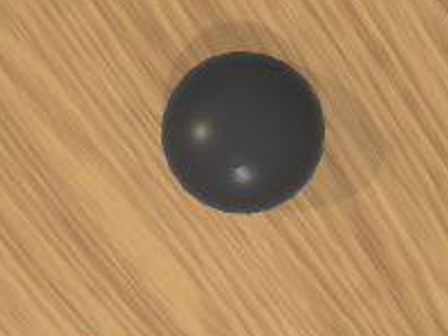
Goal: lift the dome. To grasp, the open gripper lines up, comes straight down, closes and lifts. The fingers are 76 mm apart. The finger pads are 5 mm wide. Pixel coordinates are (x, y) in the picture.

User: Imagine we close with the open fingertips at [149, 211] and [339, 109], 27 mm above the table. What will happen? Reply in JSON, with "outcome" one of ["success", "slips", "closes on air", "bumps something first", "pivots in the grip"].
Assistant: {"outcome": "slips"}
